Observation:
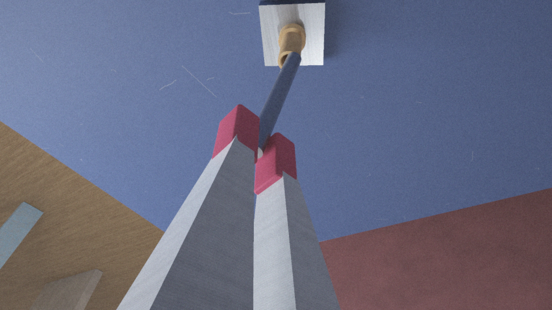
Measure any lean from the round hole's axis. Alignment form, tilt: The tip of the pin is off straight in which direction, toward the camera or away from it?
The tip is off straight by 5° toward the camera.
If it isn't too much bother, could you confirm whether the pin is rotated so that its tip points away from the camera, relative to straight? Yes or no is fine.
No
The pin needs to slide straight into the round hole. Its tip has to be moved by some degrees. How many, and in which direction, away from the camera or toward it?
5 degrees, away from the camera.
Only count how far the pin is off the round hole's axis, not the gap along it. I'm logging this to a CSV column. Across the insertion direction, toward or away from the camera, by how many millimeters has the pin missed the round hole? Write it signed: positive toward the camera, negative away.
3.3
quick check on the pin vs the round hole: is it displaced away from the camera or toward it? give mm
toward the camera, 3.3 mm
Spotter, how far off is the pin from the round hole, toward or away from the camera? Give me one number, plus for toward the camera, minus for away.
+3.3 mm
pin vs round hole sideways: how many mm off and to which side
2.5 mm, right
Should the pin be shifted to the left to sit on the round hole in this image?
Yes
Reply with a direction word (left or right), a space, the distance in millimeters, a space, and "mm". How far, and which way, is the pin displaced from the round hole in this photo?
right 2.5 mm
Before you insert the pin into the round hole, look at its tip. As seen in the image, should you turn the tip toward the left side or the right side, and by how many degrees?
The left side, 9 degrees
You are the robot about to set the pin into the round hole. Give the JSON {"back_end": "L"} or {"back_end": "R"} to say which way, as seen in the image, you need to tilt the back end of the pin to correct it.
{"back_end": "R"}
